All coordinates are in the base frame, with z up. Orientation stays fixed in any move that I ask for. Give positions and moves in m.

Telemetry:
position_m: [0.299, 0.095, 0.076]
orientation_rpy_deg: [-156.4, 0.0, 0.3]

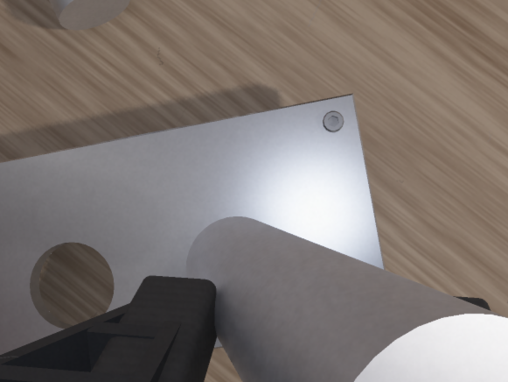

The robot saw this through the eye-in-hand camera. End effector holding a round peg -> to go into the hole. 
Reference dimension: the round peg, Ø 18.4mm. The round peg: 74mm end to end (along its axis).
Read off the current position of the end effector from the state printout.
[0.299, 0.095, 0.076]
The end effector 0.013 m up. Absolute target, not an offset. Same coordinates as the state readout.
[0.299, 0.095, 0.089]
